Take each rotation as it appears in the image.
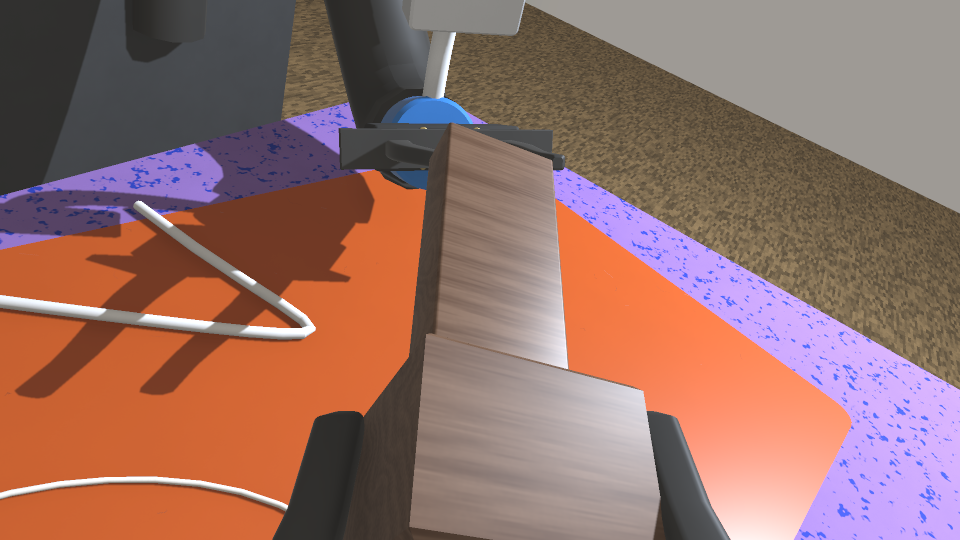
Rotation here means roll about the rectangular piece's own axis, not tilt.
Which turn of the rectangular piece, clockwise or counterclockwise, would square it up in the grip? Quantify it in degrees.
Counterclockwise, 24.7 degrees

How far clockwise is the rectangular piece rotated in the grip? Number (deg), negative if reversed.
24.7
